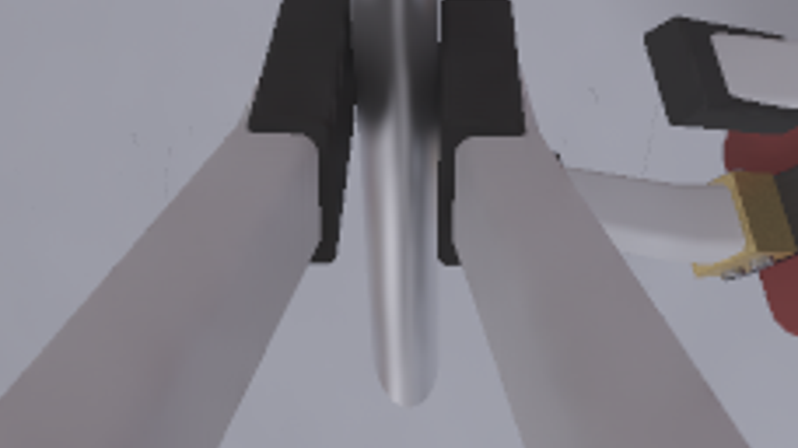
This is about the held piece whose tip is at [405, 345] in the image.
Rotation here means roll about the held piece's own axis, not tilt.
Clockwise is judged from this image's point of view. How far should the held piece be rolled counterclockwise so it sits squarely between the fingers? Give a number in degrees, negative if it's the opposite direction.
-6

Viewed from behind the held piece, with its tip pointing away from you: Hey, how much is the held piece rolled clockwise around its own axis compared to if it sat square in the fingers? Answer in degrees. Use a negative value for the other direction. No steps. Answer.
-6

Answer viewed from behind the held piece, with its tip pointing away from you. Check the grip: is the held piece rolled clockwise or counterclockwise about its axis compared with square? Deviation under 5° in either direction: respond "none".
counterclockwise

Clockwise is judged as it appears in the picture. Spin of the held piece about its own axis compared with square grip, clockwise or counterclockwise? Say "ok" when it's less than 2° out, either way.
counterclockwise
